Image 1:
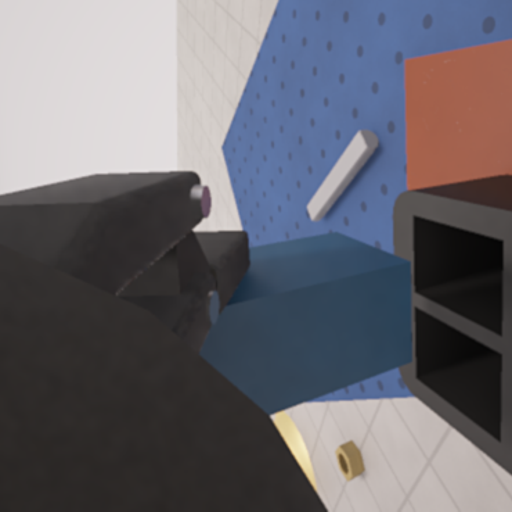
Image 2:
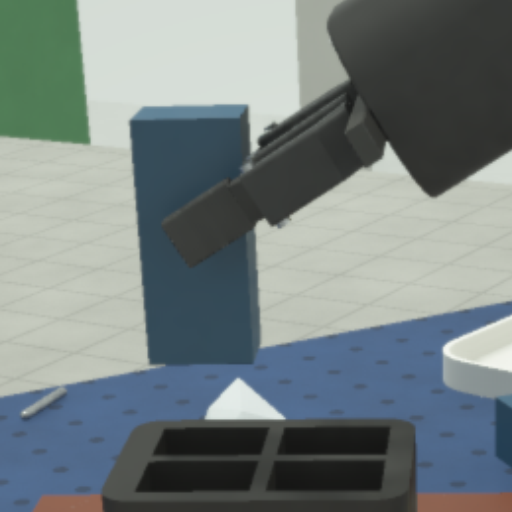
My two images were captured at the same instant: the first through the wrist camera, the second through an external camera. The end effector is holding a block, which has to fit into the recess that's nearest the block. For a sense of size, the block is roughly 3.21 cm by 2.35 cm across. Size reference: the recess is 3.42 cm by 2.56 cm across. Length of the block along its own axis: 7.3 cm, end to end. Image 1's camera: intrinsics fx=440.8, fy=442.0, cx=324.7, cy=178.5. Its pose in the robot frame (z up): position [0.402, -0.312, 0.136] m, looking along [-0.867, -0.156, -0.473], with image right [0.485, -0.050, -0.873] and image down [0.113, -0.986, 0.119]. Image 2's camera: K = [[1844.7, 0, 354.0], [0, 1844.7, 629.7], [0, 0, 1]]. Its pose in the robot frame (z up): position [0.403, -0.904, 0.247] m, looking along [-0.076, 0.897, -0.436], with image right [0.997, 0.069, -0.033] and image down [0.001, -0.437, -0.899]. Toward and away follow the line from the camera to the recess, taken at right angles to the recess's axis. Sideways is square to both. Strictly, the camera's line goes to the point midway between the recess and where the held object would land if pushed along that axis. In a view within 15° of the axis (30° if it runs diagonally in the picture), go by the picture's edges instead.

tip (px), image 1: (370, 289)
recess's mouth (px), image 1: (452, 269)
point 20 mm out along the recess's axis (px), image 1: (397, 286)
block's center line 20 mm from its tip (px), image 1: (300, 308)
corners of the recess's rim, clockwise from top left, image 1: (412, 214), (503, 240), (502, 337), (414, 292)
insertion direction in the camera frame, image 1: [0.87, -0.12, 0.47]
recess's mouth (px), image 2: (211, 441)
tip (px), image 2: (206, 353)
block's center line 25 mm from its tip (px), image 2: (200, 274)
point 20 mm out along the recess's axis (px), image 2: (207, 380)
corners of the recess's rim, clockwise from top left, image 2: (164, 427), (270, 427), (260, 455), (151, 455)
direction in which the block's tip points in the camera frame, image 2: [0.03, 0.91, 0.42]
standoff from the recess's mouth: 28.3 mm
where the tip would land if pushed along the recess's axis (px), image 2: (212, 440)
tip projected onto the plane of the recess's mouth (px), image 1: (452, 265)
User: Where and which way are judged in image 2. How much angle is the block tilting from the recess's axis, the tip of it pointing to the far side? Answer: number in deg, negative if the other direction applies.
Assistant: -1
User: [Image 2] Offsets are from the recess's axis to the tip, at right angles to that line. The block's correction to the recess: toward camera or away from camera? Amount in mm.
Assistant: Toward camera, 1.1 mm.
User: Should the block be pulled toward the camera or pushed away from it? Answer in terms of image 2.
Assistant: pulled
